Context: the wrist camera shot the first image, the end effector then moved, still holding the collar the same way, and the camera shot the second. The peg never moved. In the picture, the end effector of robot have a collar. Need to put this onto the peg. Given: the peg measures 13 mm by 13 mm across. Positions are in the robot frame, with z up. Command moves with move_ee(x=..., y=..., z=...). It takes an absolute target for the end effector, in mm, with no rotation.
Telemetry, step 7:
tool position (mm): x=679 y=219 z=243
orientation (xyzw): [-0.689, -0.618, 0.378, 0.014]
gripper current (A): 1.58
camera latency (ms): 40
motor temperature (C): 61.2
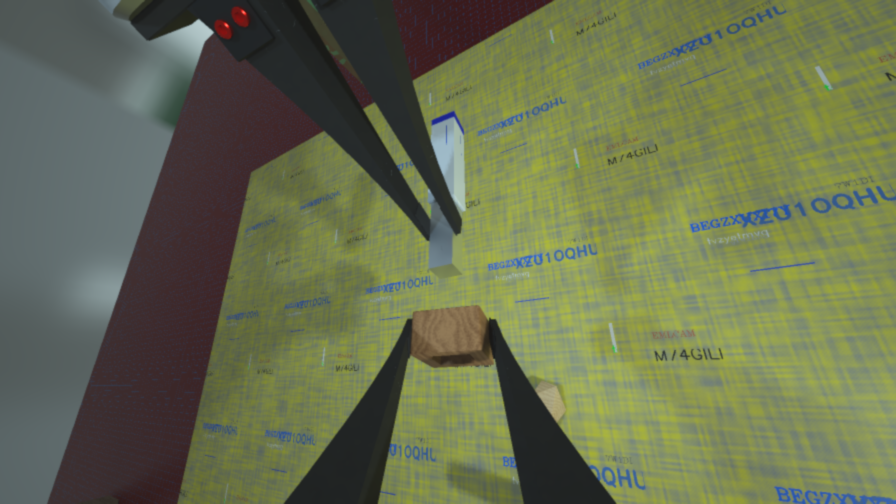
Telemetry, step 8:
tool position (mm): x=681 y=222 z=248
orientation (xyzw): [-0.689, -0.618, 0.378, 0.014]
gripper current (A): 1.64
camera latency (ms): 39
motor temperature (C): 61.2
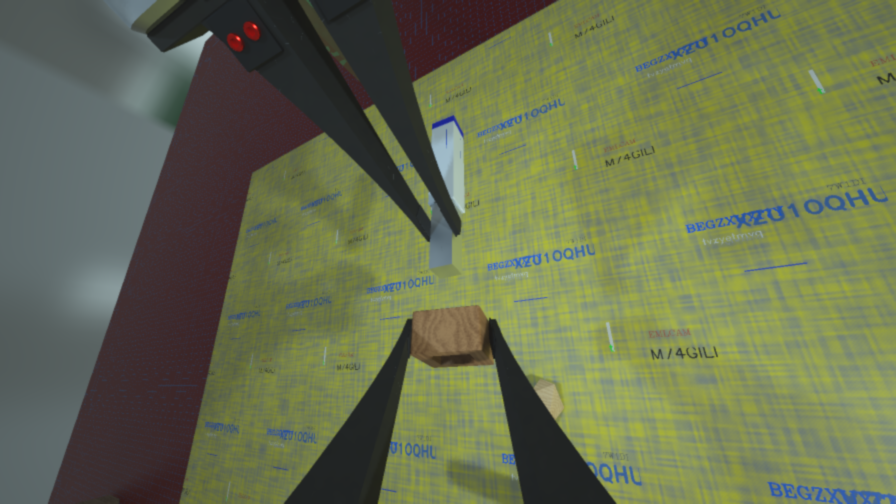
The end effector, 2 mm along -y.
move_ee(x=681, y=220, z=248)
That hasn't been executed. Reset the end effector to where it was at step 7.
move_ee(x=679, y=219, z=243)
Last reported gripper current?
1.64 A
